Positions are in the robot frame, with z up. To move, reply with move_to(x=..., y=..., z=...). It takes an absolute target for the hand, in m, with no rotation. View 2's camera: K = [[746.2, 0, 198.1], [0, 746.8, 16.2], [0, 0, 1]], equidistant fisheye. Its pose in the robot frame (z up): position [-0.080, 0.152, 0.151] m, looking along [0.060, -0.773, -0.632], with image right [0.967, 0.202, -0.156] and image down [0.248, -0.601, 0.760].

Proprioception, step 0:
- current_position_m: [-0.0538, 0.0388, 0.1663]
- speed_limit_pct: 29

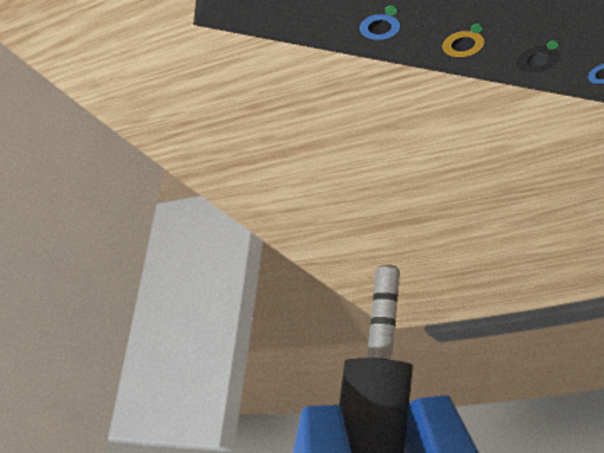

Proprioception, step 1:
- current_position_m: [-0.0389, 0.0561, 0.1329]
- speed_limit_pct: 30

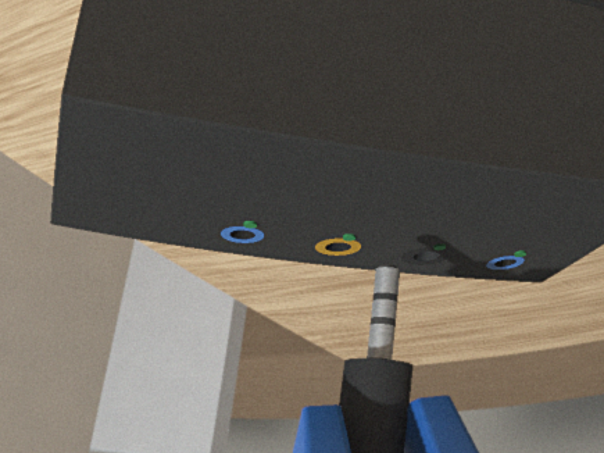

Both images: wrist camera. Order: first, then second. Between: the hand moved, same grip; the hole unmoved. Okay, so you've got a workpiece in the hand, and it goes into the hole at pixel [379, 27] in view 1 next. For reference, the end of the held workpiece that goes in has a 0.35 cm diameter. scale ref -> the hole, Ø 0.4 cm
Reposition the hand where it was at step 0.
move_to(x=-0.0538, y=0.0388, z=0.1663)
